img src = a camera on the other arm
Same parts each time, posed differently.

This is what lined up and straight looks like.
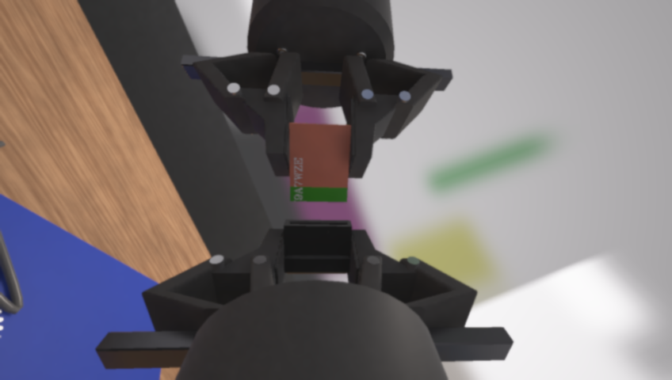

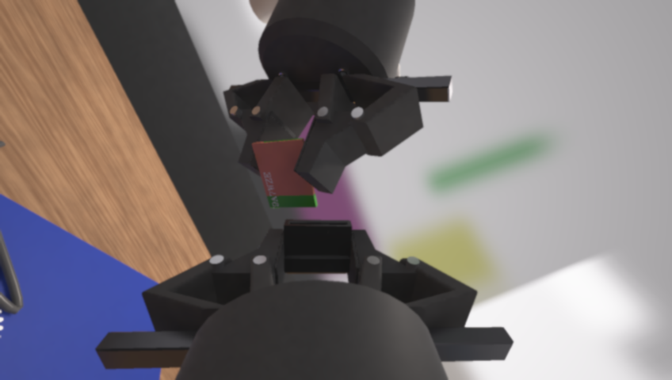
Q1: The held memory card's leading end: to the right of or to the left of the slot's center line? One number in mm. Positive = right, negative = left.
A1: -11.3

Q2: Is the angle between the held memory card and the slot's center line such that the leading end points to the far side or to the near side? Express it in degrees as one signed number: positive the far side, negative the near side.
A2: 8

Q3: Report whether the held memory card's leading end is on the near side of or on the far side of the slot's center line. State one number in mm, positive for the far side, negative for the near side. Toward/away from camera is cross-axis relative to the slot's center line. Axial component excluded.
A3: 12.9

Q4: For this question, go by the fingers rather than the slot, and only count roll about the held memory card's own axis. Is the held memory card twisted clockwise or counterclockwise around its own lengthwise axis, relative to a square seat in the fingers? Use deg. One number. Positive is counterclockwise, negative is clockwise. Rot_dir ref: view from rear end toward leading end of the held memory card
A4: 14

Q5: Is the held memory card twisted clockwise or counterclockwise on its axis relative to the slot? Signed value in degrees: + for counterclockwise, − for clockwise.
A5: -19
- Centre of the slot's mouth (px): [318, 222]
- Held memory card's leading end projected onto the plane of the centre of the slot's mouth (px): [293, 212]
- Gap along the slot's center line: 3.0 mm

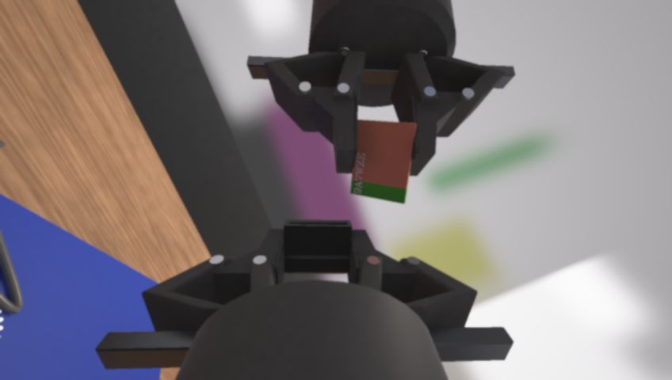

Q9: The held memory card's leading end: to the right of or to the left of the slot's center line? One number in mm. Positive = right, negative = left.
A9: 24.6

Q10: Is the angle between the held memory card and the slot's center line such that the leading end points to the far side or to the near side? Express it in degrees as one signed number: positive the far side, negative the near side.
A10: -1

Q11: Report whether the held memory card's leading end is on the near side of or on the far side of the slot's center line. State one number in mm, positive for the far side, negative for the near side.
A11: 2.6

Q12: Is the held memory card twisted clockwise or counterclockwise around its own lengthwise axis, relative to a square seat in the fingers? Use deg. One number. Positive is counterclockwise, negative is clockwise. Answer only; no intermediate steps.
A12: -26

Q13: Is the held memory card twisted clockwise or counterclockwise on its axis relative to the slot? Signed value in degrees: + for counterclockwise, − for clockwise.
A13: -30
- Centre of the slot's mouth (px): [318, 222]
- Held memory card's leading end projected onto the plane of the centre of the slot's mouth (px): [374, 223]
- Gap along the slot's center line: 11.8 mm

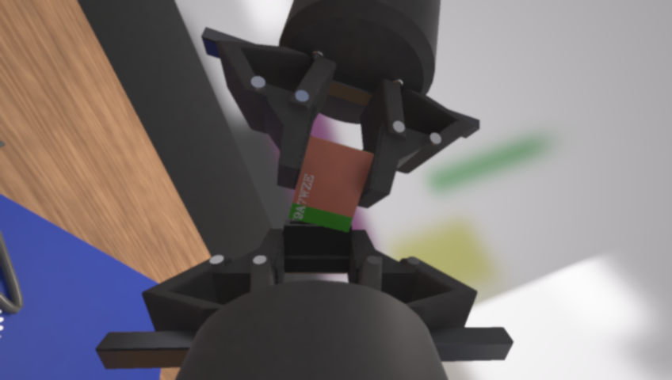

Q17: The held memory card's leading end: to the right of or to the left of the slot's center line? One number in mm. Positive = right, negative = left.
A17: 0.2

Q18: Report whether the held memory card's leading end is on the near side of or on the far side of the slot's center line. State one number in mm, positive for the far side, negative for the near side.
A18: -11.3

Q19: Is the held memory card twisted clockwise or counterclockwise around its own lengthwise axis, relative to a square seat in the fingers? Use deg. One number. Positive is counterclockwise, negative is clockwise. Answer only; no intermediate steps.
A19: 0

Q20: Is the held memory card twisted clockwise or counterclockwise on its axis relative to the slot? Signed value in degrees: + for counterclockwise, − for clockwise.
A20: 2
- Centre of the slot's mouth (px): [318, 222]
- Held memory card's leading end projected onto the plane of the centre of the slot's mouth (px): [318, 233]
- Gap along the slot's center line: 3.9 mm

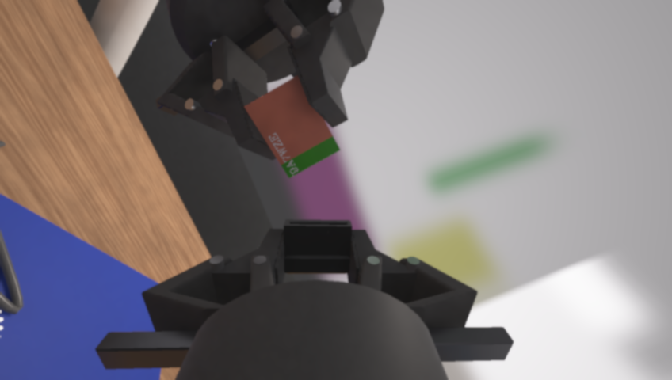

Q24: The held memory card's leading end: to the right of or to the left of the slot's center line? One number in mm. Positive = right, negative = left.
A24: -2.0

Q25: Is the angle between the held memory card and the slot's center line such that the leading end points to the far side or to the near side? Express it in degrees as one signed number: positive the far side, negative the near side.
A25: 3

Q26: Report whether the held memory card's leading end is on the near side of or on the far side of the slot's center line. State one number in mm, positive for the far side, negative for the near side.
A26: 0.6

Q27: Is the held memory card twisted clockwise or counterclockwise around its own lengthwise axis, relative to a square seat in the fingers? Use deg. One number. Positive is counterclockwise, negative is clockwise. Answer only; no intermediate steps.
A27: 11

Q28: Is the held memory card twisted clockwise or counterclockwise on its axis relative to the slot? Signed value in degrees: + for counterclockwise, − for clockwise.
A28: 1
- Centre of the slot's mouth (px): [318, 222]
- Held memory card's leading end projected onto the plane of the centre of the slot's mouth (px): [313, 222]
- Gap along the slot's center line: 25.7 mm

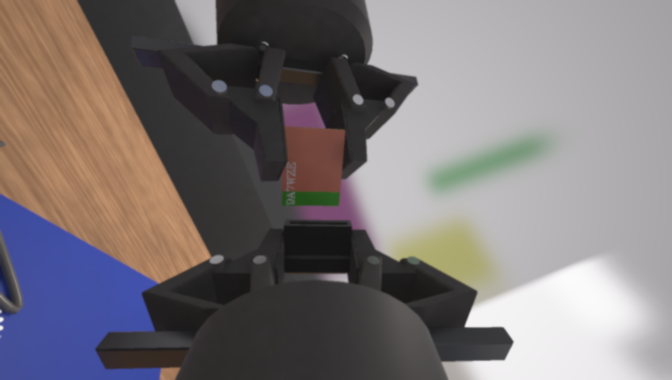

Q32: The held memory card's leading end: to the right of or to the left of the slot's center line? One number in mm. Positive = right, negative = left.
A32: -3.3

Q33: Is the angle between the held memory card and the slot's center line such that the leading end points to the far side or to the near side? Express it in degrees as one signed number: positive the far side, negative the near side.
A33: 3

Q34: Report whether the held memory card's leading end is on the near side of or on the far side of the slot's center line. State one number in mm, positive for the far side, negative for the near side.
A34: -0.8

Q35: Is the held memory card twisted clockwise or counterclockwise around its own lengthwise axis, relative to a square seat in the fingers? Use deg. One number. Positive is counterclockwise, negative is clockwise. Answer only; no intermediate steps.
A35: -10

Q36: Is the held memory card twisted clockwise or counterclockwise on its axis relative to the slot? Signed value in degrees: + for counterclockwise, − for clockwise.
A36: 8
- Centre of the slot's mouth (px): [318, 222]
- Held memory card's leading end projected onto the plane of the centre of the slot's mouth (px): [310, 223]
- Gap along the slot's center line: 8.2 mm
